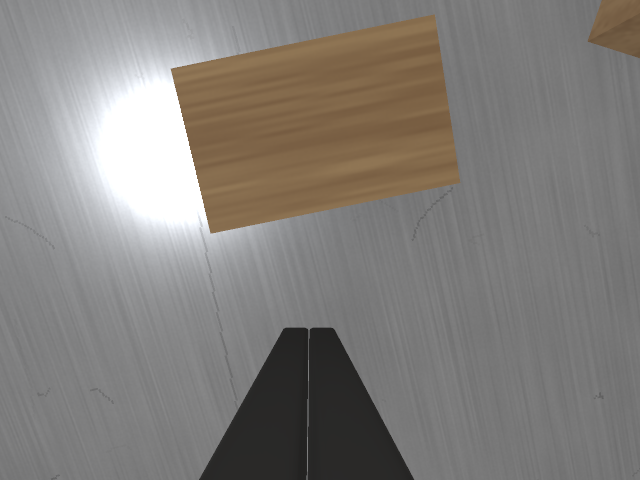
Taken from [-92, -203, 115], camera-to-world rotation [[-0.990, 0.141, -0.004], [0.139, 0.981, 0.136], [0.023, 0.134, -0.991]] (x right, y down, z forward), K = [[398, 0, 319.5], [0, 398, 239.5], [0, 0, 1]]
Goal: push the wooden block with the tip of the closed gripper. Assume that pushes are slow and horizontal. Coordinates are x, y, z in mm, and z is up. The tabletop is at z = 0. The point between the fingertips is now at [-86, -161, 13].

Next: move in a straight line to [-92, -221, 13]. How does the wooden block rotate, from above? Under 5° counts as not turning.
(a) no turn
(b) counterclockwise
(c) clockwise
c
